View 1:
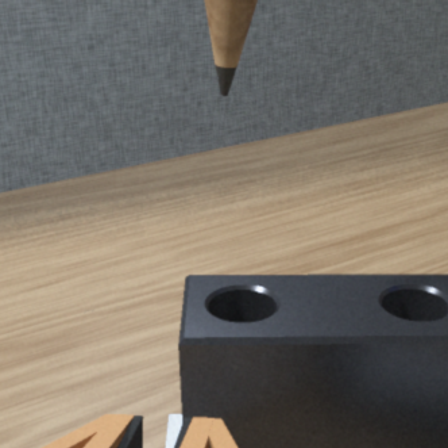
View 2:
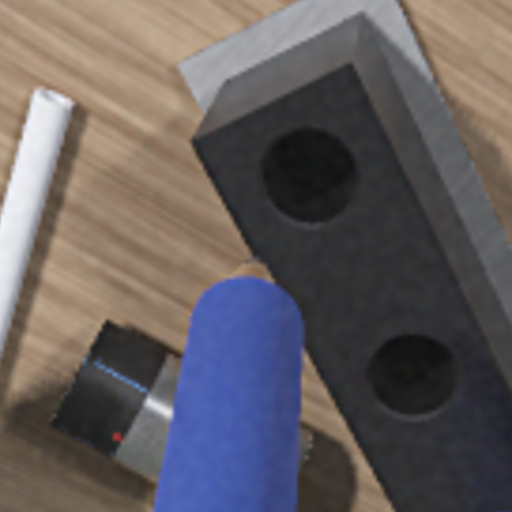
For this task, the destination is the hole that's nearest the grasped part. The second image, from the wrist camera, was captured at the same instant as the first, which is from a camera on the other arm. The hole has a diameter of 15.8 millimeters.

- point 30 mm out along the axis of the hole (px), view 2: (295, 233)
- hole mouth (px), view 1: (242, 303)
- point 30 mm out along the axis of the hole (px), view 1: (242, 179)

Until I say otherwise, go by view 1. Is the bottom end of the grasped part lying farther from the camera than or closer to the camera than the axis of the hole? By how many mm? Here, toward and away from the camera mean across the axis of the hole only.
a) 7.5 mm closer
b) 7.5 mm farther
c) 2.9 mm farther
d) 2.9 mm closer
d

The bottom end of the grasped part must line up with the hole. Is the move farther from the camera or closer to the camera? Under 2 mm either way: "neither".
farther
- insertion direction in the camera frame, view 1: [-0.03, 0.85, 0.52]
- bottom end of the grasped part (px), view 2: (255, 260)

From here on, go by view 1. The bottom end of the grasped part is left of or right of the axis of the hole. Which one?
left

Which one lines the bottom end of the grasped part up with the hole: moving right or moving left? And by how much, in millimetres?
right, 3.5 mm
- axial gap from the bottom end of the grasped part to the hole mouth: 48.4 mm
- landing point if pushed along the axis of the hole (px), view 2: (284, 167)
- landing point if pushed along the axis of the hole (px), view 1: (227, 309)
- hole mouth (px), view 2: (309, 178)
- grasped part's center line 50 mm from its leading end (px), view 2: (235, 431)
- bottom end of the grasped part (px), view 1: (224, 94)

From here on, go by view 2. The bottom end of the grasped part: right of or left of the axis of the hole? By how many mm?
left, 4.5 mm
